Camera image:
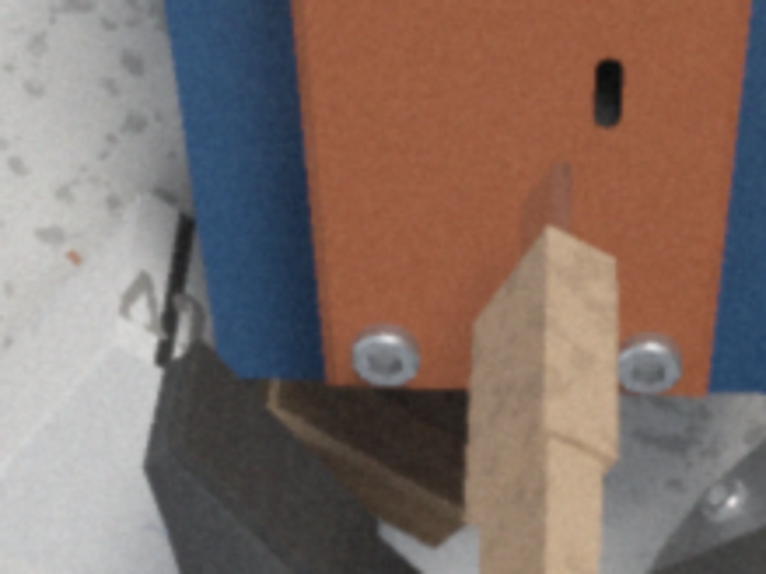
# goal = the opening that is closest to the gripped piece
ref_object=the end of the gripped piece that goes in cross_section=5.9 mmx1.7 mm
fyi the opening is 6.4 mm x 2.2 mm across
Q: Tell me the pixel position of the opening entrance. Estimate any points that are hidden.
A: (608, 93)
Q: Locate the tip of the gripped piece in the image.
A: (546, 188)
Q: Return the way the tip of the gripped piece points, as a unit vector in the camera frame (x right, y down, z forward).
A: [-0.01, -0.81, 0.58]
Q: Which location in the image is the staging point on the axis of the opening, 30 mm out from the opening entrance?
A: (608, 376)
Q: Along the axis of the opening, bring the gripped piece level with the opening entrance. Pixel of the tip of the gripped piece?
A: (548, 108)
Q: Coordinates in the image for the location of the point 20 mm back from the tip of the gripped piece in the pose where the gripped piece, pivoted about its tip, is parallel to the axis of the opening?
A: (541, 382)
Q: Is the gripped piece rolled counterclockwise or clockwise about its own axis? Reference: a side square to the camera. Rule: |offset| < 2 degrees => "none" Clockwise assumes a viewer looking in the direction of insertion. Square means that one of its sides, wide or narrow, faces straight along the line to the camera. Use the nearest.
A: Clockwise
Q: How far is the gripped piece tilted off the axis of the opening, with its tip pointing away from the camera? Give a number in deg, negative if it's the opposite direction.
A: 1
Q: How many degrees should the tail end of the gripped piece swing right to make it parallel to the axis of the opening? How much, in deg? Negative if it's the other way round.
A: 0
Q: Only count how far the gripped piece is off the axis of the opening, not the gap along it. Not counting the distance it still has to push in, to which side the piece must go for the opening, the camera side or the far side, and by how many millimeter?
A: To the camera side, 1 mm.
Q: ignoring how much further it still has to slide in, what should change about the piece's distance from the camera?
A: make it closer
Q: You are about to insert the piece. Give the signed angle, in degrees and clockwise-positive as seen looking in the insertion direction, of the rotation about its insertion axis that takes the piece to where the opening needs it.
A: -30°
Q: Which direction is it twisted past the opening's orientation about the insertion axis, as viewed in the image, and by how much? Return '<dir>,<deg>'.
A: clockwise,30
